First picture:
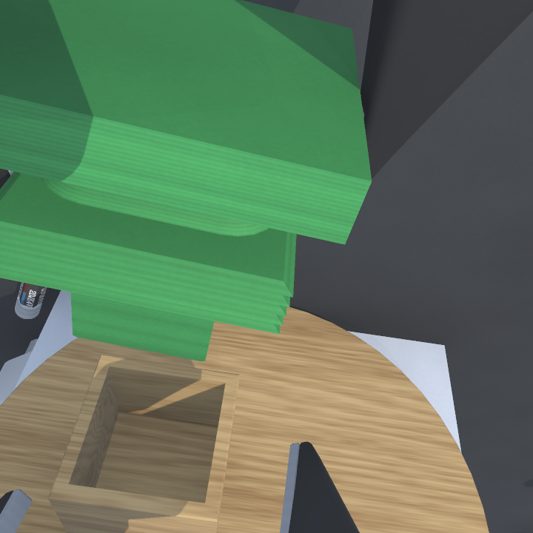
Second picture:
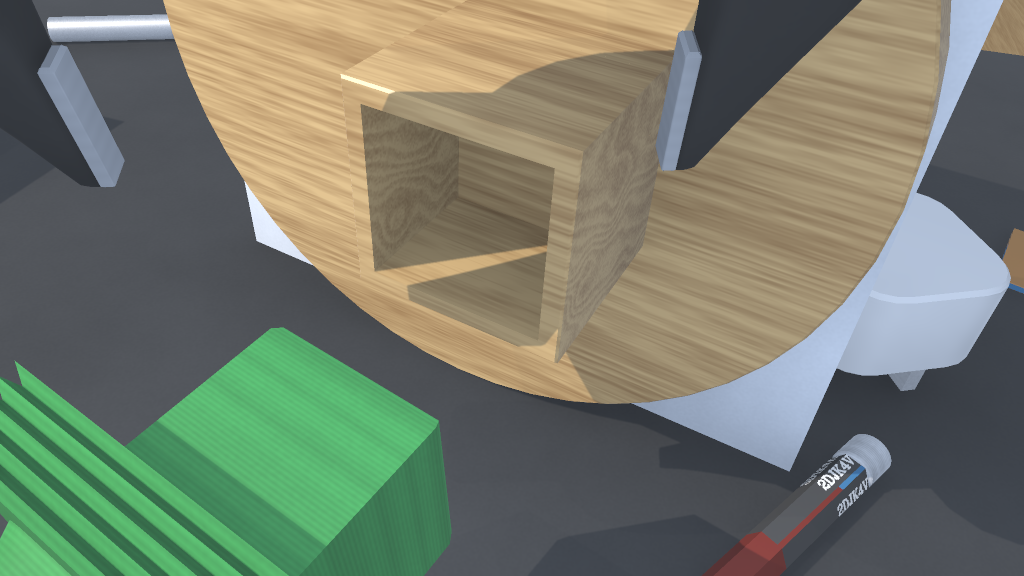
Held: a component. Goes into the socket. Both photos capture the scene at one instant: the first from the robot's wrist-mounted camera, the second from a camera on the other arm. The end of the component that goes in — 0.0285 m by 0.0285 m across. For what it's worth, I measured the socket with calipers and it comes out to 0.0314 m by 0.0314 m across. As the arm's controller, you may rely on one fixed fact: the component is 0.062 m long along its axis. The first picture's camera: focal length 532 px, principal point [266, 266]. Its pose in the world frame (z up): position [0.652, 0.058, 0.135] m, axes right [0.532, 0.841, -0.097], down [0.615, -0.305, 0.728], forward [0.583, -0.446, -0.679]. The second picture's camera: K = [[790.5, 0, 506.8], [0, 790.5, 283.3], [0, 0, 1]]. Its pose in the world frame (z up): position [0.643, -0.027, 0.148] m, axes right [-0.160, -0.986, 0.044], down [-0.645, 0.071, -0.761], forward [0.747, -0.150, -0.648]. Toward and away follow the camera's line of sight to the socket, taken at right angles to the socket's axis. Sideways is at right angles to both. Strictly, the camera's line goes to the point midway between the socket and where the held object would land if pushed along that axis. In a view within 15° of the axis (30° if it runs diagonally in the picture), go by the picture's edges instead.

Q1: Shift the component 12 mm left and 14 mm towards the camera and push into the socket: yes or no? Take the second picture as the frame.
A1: No. Swing the component's back end 2° right and 7° towards the camera, pivoting on its tip. Then make that move, and slide it straight in.
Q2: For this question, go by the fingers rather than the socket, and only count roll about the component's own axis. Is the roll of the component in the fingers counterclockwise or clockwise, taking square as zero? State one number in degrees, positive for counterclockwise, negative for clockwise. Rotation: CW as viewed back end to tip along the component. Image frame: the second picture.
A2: -7
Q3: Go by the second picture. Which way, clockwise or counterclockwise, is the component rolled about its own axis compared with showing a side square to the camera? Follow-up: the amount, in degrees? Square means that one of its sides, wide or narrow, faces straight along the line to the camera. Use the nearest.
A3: 30° counterclockwise
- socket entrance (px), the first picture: [153, 429]
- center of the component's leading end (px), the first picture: [154, 304]
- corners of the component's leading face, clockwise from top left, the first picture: [113, 254], [218, 276], [201, 361], [77, 337]
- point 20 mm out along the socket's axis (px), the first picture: [149, 389]
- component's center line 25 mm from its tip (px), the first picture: [163, 223]
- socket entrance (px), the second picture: [452, 226]
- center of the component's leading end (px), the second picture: [370, 432]
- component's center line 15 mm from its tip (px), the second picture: [292, 511]
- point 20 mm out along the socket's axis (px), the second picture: [371, 302]
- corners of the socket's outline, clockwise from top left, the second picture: [360, 103], [554, 168], [538, 340], [374, 271]
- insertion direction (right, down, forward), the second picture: [0.49, -0.55, 0.68]
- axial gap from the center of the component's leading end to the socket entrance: 26 mm
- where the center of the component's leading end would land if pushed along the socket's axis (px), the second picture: [468, 323]
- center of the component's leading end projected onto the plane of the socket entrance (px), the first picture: [158, 364]
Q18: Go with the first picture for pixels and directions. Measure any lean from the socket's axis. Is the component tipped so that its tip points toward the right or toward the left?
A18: Its tip points toward the left.
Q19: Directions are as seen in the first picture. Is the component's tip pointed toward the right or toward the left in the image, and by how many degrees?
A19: Toward the left, 7°
